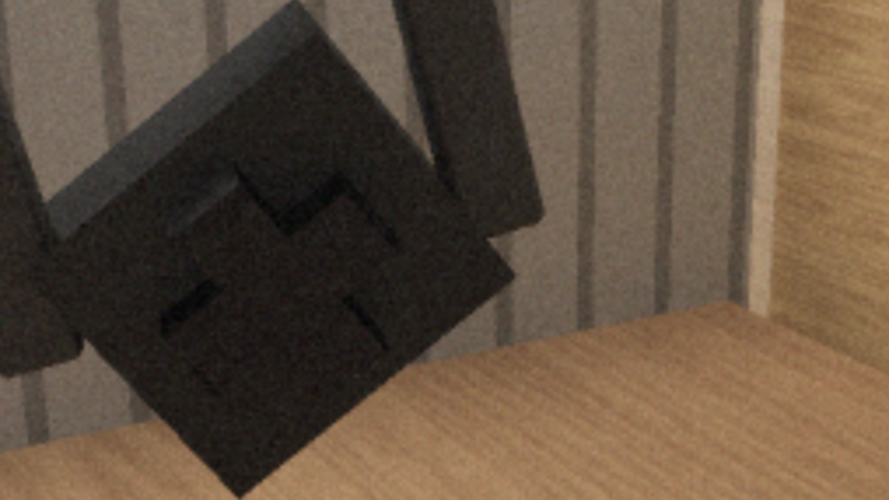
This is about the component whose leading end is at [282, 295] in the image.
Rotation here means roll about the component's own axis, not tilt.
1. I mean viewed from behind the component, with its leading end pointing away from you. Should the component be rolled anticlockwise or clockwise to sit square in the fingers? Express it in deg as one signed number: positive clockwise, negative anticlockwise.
-24

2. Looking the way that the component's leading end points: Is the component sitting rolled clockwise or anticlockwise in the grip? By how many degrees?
clockwise, 24°

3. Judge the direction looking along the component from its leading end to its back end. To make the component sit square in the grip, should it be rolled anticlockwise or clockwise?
clockwise
